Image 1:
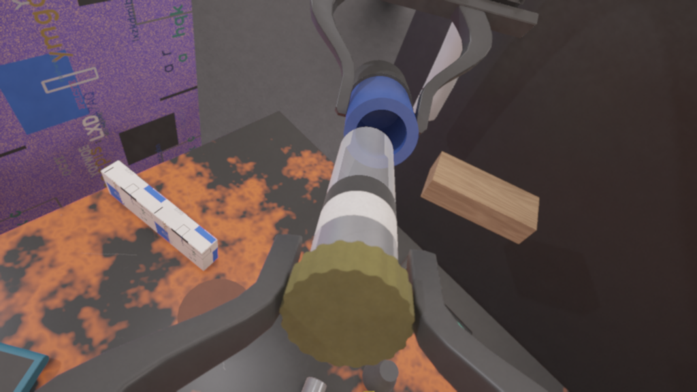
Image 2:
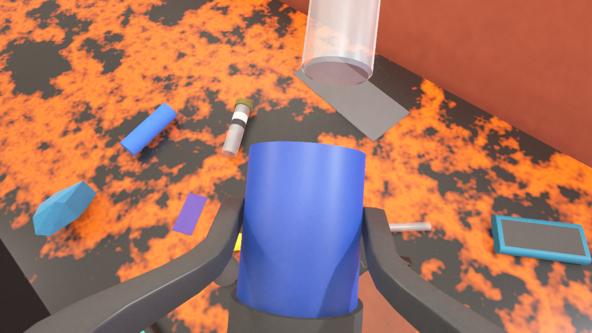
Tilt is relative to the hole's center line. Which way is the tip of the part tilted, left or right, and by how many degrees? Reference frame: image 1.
Right, 2 degrees
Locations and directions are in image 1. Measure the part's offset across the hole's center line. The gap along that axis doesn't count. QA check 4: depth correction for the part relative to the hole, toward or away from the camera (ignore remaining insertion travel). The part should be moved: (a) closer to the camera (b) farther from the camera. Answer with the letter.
b
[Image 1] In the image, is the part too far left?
Yes
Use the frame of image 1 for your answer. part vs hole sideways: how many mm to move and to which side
6.2 mm, right
